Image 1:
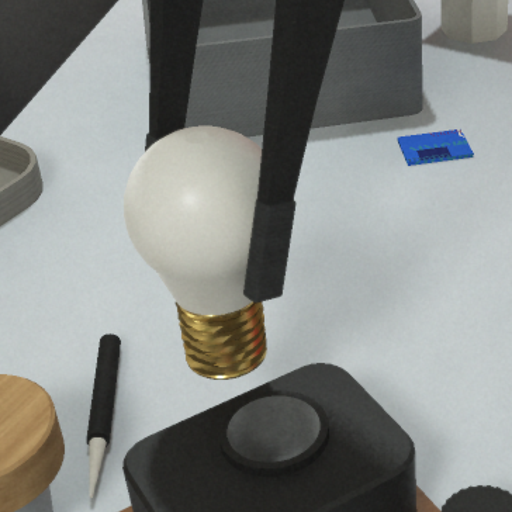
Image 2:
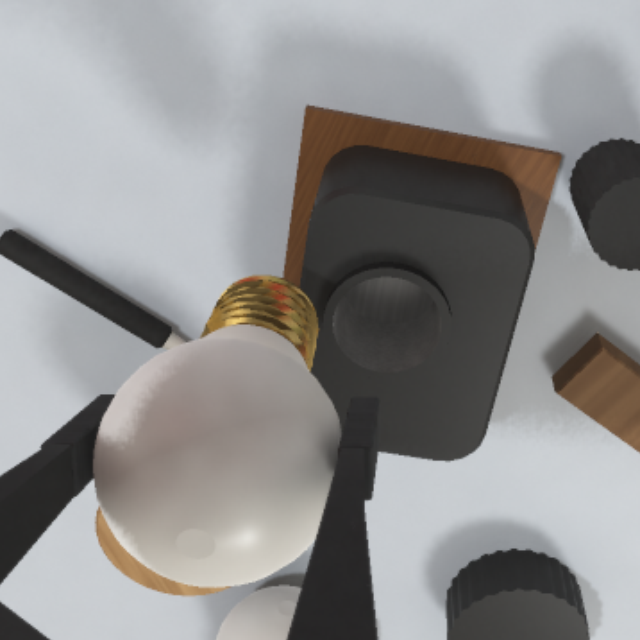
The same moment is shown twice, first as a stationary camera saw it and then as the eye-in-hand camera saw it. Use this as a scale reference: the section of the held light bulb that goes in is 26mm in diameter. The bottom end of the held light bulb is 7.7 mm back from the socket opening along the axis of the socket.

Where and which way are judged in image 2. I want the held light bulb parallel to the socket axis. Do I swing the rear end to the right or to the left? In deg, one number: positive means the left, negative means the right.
0
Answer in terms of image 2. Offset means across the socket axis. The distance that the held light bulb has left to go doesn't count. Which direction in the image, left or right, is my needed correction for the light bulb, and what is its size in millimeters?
Right, 29.4 mm
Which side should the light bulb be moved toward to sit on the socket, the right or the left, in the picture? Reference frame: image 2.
right
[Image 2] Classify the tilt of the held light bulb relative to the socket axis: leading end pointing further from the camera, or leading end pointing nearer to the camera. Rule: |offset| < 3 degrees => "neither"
neither
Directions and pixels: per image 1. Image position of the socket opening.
(273, 427)
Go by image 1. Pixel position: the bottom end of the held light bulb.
(226, 354)
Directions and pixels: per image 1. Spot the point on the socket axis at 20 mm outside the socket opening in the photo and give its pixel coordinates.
(267, 377)
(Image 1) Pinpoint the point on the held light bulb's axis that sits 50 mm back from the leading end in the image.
(208, 221)
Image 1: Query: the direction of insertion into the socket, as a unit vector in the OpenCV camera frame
[0.03, 0.81, 0.58]
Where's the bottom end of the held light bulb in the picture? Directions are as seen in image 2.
(266, 320)
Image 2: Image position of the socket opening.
(387, 326)
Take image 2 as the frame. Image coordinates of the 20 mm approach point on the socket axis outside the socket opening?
(384, 368)
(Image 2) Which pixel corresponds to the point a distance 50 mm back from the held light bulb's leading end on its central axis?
(227, 444)
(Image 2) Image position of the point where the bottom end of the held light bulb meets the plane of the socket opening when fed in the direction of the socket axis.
(271, 305)
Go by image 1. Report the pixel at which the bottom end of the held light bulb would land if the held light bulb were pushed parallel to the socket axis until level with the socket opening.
(229, 372)
